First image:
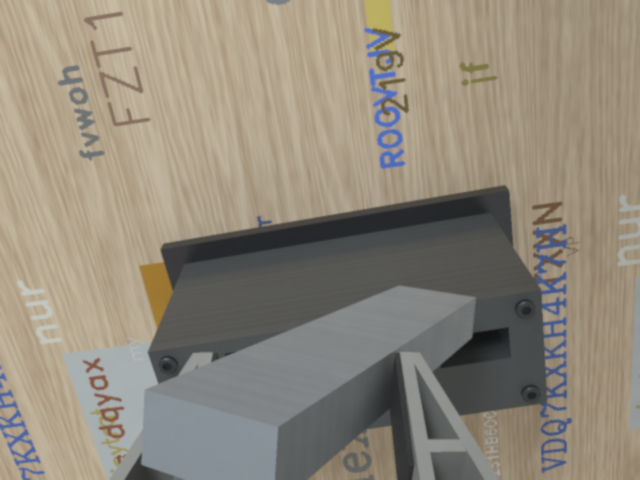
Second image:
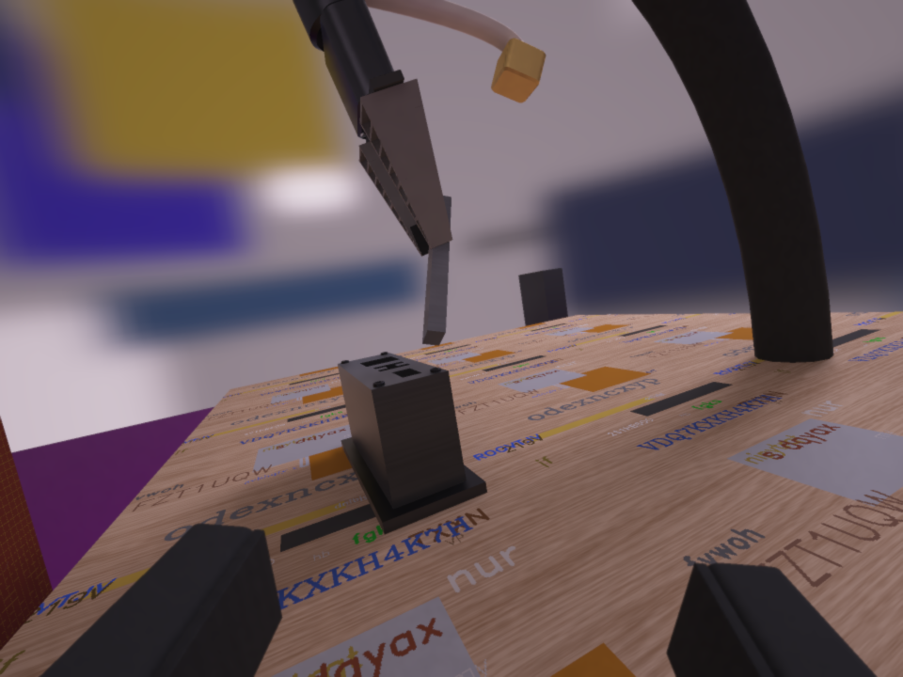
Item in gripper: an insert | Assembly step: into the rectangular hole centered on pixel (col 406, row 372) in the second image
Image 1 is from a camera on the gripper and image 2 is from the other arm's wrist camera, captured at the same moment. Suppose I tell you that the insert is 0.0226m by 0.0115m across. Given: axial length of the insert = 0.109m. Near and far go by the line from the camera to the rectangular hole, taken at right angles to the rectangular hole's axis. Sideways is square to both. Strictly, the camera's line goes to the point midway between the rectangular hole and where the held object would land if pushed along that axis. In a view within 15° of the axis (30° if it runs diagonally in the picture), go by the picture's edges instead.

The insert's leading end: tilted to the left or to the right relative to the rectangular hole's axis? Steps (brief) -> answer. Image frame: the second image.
Leading end at (433, 338)
50 mm back along its center line: (437, 272)
If it were straight, that would be at (420, 260)
The difference has a component of 16.7 px to the right
At about 1.51 px/mm, that's 16.7 / 1.51 = 11.1 mm
Its rear end leans asin(11.1 / 50) = 13° that way, so its leading end points to the left
So: Left
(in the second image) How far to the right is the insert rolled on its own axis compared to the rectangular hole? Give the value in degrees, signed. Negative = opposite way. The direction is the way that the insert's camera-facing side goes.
-10
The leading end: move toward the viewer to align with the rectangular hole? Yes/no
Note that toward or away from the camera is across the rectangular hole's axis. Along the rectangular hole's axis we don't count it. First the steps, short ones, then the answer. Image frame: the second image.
The second image: leading end at (433, 338), rectangular hole at (406, 372)
The first image: leading end at (434, 310), rectangular hole at (474, 348)
Let g be the gap along the axis, d the offset away from the second image's camera, and s the offset to the right in the second image
s ≈ 19.8 mm
In the second image it looks 18.4 mm out along the axis: 0.98 g + 0.19 d - 0.01 s = 18.4
In the first image it looks -6.5 mm across the axis (right is positive): -0.85 d + 0.52 s = -6.5
Solving: g = 15.1 mm, d = 19.8 mm
So: Yes
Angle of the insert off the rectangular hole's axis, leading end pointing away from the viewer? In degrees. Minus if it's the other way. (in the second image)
-30
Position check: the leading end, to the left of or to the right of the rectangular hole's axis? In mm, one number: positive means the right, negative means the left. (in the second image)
19.8
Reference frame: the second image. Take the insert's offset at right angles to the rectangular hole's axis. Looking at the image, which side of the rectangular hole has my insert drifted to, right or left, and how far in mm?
Right, 19.8 mm
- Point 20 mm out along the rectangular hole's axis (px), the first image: (489, 385)
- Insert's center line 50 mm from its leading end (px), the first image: (368, 350)
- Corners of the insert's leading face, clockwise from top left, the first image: (399, 285), (475, 297), (471, 337), (396, 323)
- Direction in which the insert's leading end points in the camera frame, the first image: [0.45, -0.07, 0.89]
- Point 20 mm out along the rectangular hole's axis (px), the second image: (400, 339)
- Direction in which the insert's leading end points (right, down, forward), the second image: [-0.03, 0.91, -0.41]
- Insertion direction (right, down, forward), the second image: [0.16, 0.98, 0.11]
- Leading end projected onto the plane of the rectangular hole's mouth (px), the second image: (437, 361)
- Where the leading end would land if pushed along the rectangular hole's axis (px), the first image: (426, 286)
